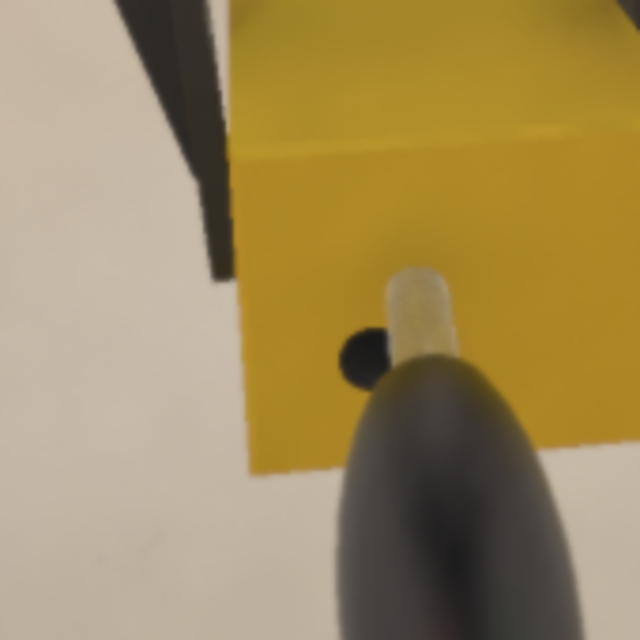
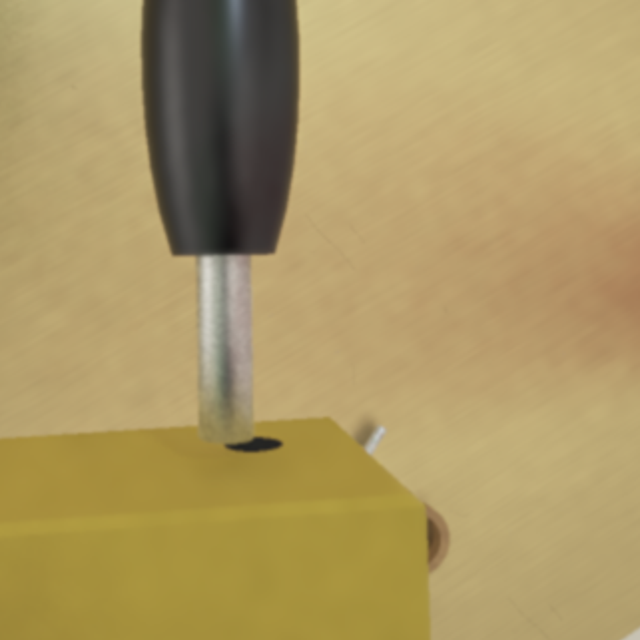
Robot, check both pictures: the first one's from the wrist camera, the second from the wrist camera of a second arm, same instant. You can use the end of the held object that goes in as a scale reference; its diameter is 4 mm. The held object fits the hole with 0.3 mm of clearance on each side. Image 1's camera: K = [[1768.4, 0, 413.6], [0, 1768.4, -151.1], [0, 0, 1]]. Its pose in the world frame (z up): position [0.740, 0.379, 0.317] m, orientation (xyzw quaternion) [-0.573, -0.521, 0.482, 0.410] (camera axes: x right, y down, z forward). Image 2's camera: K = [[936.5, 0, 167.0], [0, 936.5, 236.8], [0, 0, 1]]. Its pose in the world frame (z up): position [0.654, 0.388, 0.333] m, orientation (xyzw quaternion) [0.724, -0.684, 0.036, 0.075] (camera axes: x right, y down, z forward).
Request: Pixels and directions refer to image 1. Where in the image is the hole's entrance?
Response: (373, 359)
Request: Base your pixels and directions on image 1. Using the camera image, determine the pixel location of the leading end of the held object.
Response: (416, 293)
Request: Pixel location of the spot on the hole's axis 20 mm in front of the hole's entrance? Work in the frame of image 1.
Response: (403, 545)
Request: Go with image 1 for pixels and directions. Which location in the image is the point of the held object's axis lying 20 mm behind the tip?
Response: (442, 489)
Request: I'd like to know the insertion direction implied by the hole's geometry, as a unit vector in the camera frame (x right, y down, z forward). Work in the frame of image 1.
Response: [-0.10, -0.22, 0.97]
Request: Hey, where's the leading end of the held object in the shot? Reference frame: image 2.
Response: (226, 438)
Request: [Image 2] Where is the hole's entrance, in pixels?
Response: (253, 444)
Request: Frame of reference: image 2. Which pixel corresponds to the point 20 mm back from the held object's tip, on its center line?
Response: (221, 159)
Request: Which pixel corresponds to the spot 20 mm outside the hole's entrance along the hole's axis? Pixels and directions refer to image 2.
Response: (241, 186)
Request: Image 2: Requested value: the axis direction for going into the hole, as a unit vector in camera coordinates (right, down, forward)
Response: [0.05, 1.00, 0.04]
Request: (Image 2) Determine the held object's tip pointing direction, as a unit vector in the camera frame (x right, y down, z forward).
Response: [0.02, 1.00, -0.01]
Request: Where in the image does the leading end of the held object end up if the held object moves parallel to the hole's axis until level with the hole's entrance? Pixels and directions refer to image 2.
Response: (227, 465)
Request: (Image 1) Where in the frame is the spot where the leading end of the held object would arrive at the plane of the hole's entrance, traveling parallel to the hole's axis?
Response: (413, 279)
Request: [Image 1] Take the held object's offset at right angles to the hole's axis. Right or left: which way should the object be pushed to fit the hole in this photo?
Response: It should be pushed to the left.
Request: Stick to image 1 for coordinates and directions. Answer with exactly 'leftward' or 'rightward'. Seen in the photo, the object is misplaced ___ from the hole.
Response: rightward
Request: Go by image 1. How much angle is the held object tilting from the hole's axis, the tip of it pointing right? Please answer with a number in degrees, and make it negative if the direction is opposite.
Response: 2
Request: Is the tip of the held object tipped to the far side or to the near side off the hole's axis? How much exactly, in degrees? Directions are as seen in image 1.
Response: 2 degrees to the near side
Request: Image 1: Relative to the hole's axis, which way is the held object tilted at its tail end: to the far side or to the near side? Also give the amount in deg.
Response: 2 degrees to the far side
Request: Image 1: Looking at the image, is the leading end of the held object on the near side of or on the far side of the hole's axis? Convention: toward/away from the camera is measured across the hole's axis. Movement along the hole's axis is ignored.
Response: near side
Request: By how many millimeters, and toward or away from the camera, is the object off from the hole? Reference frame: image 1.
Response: 4.9 mm toward the camera.
